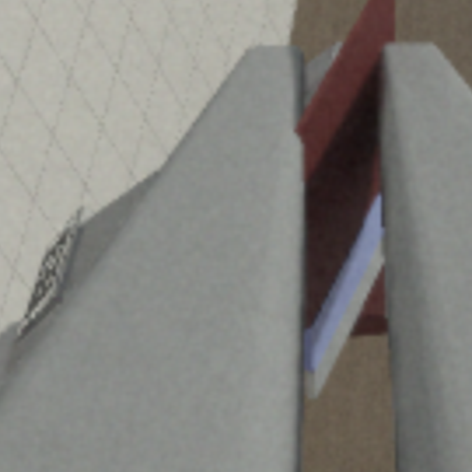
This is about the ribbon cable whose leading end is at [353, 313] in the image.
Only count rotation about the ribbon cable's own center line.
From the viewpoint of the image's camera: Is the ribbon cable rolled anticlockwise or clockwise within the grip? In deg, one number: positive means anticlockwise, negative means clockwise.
-23
